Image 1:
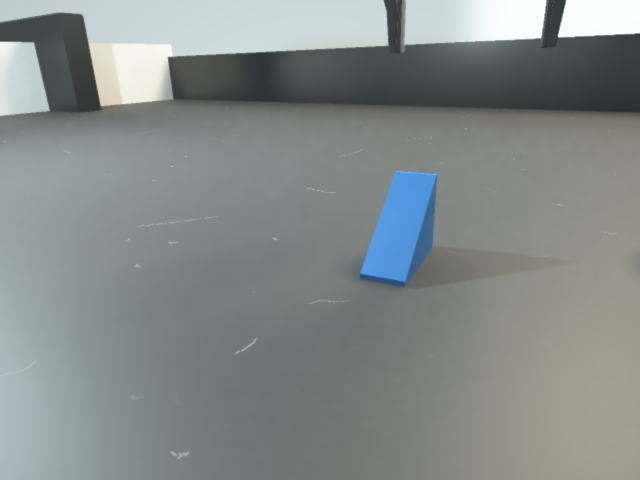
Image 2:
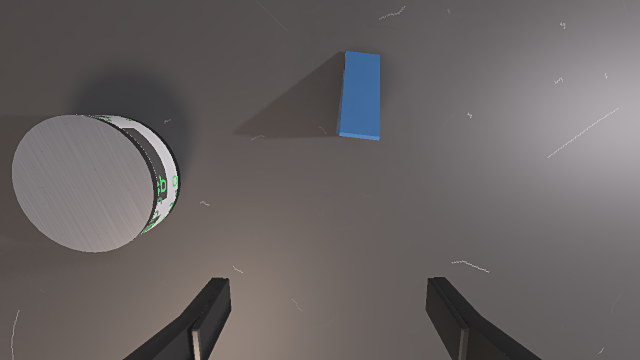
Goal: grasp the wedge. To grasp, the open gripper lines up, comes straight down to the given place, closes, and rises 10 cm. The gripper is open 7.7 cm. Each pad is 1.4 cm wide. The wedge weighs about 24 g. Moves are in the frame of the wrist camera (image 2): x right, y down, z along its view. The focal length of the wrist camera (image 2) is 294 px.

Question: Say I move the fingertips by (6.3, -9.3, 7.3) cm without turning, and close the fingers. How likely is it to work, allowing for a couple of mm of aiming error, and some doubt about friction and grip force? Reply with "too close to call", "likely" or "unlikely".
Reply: unlikely
